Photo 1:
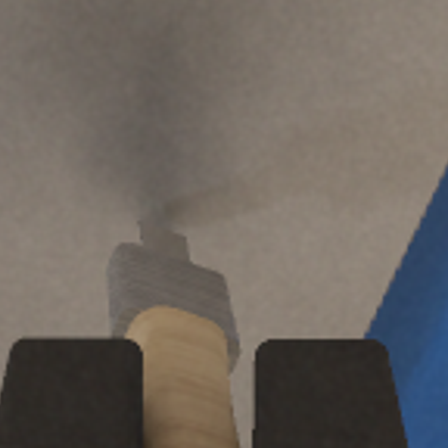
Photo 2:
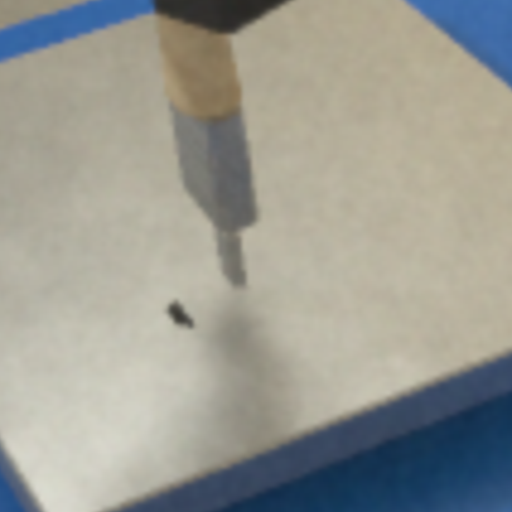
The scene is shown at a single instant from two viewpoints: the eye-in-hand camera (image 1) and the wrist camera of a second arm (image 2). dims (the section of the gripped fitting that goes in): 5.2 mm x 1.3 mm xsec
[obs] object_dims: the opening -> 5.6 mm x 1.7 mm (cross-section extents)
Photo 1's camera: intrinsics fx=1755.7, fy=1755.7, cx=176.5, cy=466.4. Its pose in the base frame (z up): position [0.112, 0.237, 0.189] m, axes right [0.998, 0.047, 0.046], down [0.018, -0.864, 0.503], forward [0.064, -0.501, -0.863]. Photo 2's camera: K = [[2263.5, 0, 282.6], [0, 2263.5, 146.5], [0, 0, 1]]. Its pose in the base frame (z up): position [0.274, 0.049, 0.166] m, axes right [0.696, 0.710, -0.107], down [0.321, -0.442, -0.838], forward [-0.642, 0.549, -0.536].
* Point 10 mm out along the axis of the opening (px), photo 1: x=143, y=327
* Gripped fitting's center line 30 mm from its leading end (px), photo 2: x=194, y=38
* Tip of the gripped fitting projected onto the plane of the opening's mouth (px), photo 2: x=234, y=291
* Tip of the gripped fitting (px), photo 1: x=160, y=233
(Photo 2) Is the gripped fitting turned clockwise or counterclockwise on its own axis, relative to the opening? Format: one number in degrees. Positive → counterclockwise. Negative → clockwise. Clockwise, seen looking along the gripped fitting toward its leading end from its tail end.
-1
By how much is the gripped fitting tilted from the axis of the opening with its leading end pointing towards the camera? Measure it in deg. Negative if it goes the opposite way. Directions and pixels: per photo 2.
-2
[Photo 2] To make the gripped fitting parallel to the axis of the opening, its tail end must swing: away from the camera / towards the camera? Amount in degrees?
Away, 2°
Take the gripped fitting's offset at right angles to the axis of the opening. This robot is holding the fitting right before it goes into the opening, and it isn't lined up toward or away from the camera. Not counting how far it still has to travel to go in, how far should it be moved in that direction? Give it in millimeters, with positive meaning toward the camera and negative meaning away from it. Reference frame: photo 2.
+3 mm
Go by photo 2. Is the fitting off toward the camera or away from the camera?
away from the camera
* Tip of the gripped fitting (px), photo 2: x=232, y=277
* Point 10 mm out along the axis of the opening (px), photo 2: x=166, y=237
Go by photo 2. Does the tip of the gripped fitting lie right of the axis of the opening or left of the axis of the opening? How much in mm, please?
Right, 6 mm
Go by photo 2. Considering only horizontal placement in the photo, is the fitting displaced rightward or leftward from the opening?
It's displaced rightward.
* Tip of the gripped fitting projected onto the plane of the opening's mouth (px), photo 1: x=159, y=226
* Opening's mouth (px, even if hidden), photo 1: x=140, y=285
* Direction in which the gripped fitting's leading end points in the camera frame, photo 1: [-0.07, -0.53, 0.85]
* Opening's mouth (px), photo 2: x=179, y=315
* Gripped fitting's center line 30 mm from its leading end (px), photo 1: x=181, y=380
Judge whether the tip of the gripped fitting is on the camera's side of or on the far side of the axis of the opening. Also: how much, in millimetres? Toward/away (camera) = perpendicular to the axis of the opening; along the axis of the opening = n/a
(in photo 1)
Camera's side, 6 mm
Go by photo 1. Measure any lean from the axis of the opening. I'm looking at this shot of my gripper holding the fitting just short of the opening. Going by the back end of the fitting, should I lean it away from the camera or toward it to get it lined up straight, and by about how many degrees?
Toward the camera, 2°
